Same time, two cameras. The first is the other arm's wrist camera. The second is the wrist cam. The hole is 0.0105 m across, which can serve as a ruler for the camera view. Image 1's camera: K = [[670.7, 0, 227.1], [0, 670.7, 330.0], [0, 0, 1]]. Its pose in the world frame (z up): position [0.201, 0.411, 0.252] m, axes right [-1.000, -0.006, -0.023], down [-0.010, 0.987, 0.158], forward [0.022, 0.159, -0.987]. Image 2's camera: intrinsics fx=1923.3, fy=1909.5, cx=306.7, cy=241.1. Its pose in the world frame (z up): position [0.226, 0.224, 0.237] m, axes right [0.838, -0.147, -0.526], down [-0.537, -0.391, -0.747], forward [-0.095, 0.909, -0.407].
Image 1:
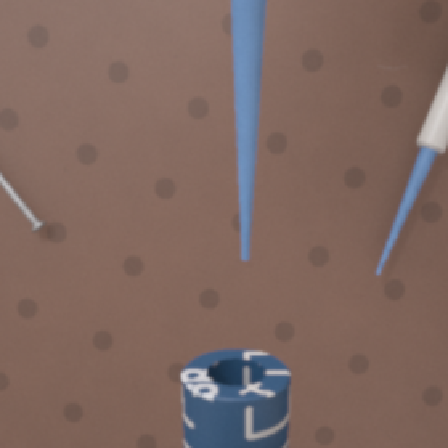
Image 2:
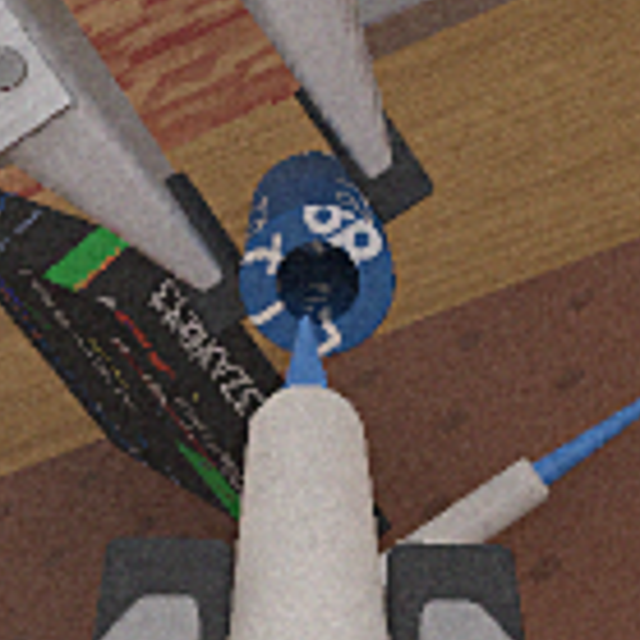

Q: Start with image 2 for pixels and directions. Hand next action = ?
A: It's lined up and straight, so guide it straight in.
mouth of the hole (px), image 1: [236, 371]
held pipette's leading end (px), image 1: [245, 259]
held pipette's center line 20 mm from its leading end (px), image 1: [247, 131]
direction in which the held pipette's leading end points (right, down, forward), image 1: [0.00, 0.91, 0.41]
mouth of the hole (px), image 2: [317, 282]
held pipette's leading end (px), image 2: [305, 321]
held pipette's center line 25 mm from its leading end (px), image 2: [305, 375]
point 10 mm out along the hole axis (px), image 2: [318, 299]
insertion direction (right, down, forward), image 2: [0.00, -0.18, 0.98]
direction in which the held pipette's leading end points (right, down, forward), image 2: [0.00, -0.18, 0.98]
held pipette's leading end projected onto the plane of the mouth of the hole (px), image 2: [304, 283]
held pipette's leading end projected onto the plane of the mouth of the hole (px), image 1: [244, 373]
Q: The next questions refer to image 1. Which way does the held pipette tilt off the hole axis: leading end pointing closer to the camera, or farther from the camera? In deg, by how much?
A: 0°
